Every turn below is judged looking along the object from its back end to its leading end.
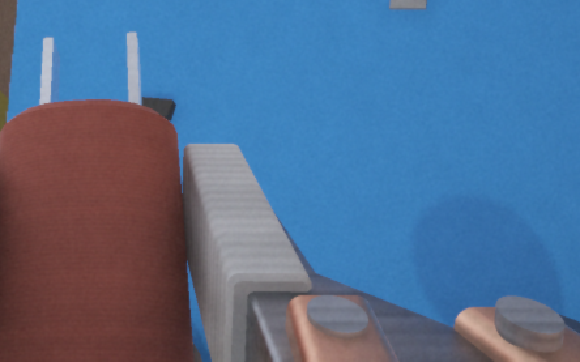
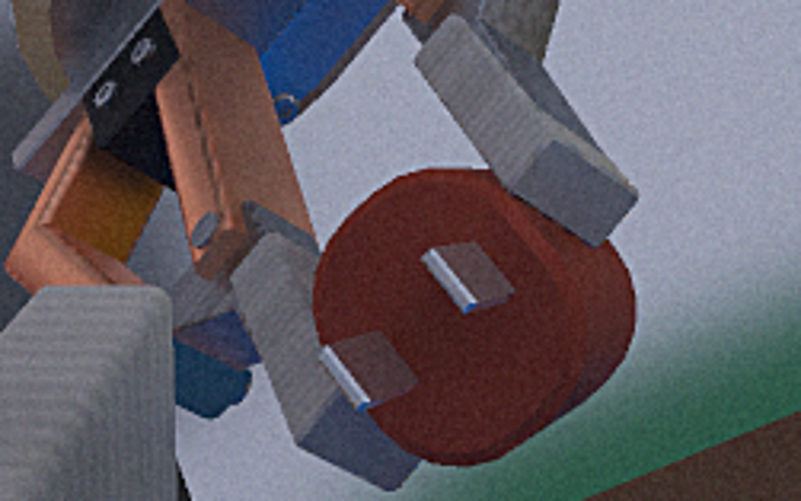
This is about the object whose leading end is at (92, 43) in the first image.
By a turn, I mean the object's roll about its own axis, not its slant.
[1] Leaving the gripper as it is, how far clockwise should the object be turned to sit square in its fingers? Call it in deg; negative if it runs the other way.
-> +8
